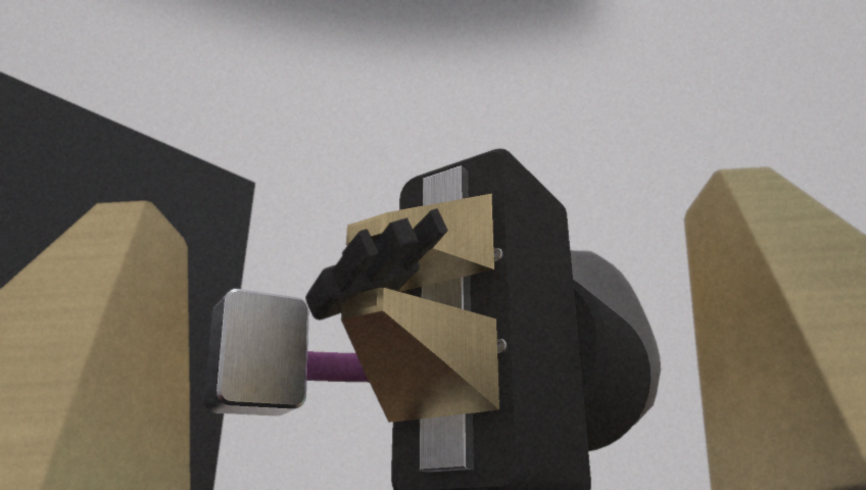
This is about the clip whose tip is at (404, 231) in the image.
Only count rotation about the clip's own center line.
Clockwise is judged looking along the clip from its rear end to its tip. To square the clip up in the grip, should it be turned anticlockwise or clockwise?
Anticlockwise
